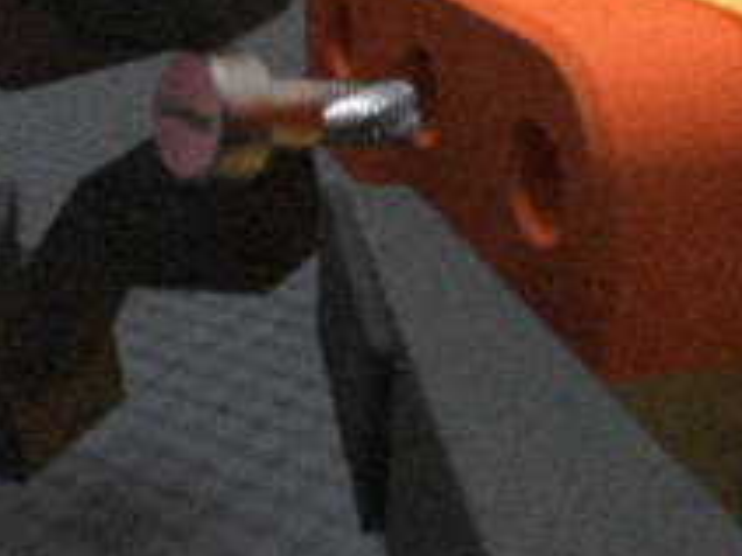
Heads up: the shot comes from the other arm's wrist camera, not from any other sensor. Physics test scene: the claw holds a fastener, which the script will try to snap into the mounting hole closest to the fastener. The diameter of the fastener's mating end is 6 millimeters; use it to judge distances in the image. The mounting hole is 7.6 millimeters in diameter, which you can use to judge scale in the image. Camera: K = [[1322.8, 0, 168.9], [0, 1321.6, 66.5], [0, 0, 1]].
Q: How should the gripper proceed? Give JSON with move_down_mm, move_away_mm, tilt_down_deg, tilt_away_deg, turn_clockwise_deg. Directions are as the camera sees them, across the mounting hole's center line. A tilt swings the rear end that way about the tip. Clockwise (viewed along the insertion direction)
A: {"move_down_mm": -1.4, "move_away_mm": -2.5, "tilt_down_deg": 4, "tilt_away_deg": 22, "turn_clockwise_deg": 0}
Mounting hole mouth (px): (419, 94)
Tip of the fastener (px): (398, 112)
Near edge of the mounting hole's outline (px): (434, 92)
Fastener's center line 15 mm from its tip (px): (262, 113)
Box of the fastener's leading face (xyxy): [377, 80, 420, 145]
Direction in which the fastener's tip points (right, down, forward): [0.85, 0.01, 0.53]
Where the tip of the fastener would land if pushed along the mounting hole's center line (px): (411, 111)
